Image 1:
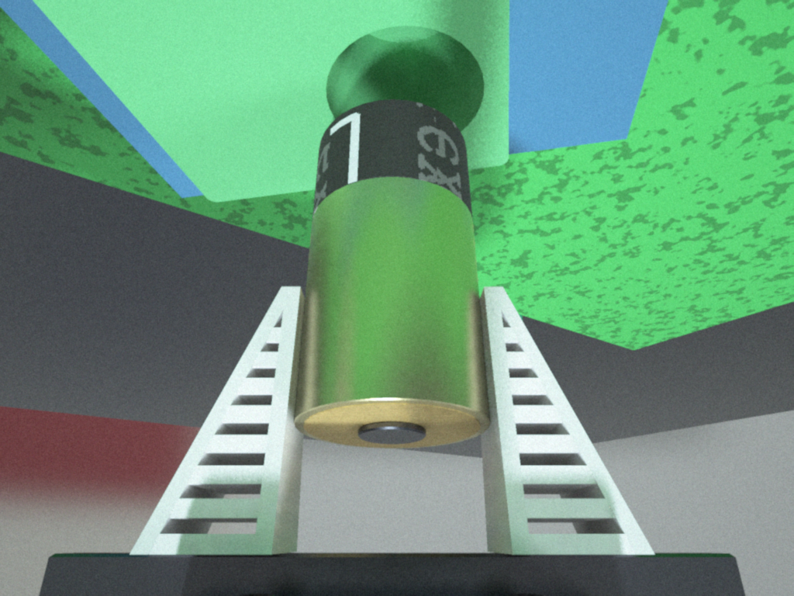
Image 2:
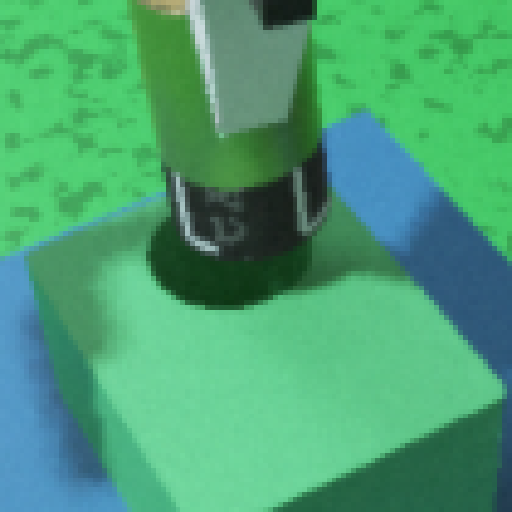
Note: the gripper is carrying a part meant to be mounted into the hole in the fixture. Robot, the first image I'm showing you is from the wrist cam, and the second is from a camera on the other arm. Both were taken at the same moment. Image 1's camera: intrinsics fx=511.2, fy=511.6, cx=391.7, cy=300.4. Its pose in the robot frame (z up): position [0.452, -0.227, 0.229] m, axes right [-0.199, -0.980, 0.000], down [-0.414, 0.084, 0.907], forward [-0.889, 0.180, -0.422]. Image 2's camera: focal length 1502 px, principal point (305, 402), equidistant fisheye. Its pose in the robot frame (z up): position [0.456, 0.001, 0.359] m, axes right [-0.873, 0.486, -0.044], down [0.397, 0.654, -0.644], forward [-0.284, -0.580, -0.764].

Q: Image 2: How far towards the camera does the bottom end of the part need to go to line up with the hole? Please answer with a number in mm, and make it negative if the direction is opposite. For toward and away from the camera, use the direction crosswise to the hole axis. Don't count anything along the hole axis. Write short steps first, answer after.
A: Image 2: tip at (251, 205), hole at (230, 249)
Image 1: tip at (392, 157), hole at (404, 97)
Let g be the gap along the axis, d the offset away from image 2's camera, and s the offset to the right in image 2
s ≈ 5.3 mm
In image 2 it looks 8.4 mm out along the axis: 0.72 g + 0.69 d - 0.01 s = 8.4
In image 1 it looks -2.9 mm across the axis (right is positive): 0.97 d - 0.24 s = -2.9
Solving: g = 13.3 mm, d = -1.7 mm
Answer: -1.7
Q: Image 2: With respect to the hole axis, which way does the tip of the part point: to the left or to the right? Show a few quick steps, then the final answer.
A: Tip at (251, 205)
10 mm back along its center line: (245, 169)
If it were straight, that would be at (247, 168)
The difference has a component of 2.4 px to the left
At about 4.96 px/mm, that's 2.4 / 4.96 = 0.5 mm
Its tail end leans asin(0.5 / 10) = 3° that way, so its tip points to the right
Answer: right
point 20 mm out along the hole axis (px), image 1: (405, 167)
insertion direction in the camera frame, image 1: [0.00, -0.91, 0.42]
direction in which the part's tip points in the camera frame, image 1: [0.00, -0.88, 0.47]
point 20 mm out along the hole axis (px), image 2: (222, 178)
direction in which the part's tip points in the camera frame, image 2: [0.09, 0.63, 0.77]
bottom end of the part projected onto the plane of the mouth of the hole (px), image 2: (255, 252)
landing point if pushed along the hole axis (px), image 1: (392, 113)
